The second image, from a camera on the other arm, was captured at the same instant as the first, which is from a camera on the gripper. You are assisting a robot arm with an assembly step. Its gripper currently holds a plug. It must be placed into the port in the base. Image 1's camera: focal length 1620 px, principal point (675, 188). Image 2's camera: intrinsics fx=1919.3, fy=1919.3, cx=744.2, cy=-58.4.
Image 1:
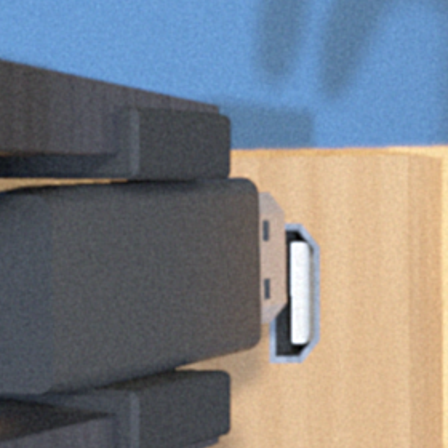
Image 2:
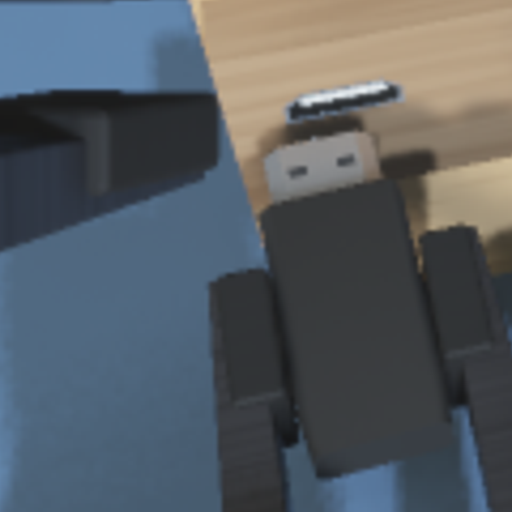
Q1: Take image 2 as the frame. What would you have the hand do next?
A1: Swing the plug's rear end 3° left, pivoting on its leading end. Move the plug 4 mm right. Then push it straight in.
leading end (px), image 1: (267, 256)
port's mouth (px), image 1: (294, 293)
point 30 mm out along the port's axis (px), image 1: (147, 309)
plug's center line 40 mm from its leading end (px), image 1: (27, 291)
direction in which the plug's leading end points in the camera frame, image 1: [0.27, -0.03, 0.96]
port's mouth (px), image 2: (343, 99)
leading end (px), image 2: (317, 146)
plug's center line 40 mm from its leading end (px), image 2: (380, 432)
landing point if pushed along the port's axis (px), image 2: (311, 105)
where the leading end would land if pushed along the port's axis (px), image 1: (295, 255)
